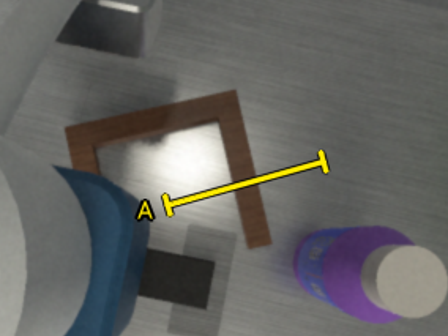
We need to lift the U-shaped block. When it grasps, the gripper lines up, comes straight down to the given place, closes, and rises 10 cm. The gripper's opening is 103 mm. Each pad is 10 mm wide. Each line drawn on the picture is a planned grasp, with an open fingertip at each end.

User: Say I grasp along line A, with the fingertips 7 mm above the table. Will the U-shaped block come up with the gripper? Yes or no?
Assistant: Yes
